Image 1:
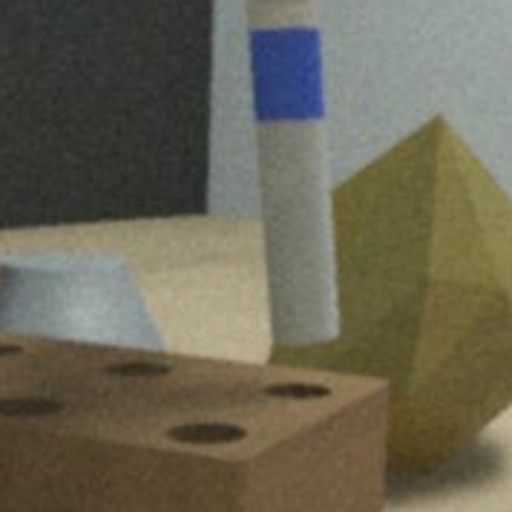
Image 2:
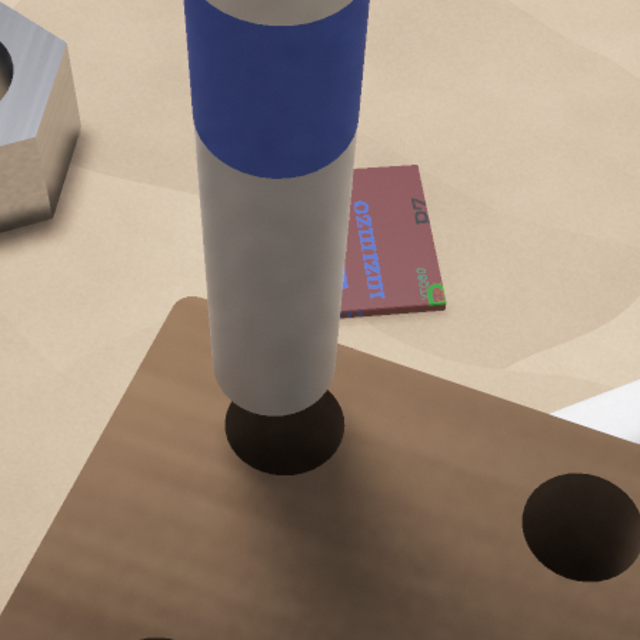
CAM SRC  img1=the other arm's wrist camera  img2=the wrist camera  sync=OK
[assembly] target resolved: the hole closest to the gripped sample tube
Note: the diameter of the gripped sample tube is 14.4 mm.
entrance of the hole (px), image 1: [297, 390]
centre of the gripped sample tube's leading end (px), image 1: [305, 338]
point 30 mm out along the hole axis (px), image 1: [303, 251]
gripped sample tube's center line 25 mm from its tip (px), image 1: [297, 222]
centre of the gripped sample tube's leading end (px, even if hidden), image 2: [274, 365]
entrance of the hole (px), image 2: [284, 423]
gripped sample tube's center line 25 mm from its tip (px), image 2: [275, 246]
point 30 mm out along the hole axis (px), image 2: [285, 272]
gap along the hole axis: 11.2 mm
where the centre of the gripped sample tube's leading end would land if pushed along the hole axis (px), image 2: [274, 416]
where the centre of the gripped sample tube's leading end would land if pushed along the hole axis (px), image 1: [303, 389]
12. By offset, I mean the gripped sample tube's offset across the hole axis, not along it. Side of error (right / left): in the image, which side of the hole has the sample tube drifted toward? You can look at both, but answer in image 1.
Right
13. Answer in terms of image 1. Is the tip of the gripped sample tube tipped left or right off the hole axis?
right
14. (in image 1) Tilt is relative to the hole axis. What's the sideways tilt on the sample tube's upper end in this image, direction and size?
Left, 6°
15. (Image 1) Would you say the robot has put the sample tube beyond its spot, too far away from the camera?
Yes
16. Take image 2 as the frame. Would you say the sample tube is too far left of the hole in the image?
Yes
